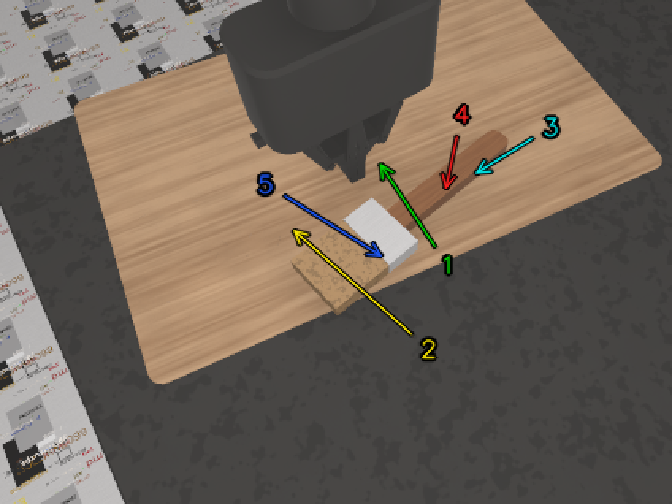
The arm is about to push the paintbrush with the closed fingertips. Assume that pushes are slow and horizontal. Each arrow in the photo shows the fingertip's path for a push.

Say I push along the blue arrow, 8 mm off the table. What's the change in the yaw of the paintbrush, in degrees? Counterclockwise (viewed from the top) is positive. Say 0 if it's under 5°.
23
